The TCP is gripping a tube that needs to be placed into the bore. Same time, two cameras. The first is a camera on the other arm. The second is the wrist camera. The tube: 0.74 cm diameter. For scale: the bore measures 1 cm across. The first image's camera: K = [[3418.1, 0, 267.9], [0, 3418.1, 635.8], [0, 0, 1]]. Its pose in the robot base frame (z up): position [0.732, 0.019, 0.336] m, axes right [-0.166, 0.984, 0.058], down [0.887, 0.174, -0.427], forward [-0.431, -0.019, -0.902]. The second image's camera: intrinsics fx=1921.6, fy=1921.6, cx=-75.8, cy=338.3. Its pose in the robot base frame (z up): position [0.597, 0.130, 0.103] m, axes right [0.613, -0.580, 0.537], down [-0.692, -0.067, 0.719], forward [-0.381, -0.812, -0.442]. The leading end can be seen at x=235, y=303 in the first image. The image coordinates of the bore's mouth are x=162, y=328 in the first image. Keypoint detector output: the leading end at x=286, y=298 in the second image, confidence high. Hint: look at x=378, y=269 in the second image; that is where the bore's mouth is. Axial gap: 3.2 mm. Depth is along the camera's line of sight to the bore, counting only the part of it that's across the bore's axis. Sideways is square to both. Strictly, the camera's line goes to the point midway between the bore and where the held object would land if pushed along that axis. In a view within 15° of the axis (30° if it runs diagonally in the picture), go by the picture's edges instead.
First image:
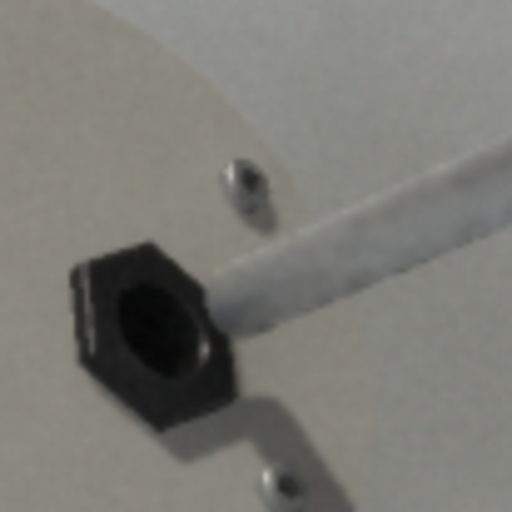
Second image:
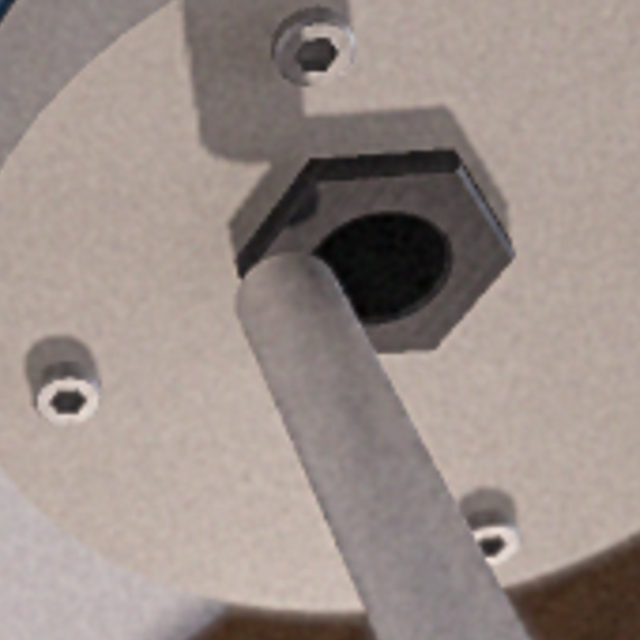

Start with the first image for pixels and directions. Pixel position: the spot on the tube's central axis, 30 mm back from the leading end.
x=448, y=207
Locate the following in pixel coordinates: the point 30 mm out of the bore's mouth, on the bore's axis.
x=363, y=176
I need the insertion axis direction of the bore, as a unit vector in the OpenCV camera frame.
[-0.62, 0.39, 0.68]
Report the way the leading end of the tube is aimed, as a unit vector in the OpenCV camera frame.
[-0.65, 0.22, 0.73]
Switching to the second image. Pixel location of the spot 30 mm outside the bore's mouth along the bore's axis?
x=477, y=580
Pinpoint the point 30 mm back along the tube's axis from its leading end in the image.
x=410, y=554
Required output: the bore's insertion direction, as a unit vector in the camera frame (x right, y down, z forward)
[-0.02, -0.66, 0.75]
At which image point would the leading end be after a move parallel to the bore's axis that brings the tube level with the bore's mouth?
x=278, y=269
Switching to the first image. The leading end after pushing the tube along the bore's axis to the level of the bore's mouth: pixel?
x=214, y=318
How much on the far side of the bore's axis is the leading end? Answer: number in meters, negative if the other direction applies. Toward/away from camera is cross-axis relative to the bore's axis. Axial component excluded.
0.0070
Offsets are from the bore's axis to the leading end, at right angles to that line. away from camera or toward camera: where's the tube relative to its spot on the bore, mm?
away from camera, 7.0 mm
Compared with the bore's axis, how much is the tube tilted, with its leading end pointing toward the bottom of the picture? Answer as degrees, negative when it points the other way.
-9
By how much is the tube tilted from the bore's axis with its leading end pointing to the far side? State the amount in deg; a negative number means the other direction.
6
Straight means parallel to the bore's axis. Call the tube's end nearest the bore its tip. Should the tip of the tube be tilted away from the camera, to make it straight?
No
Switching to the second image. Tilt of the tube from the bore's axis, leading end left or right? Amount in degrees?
left, 6°
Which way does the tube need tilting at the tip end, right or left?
Right
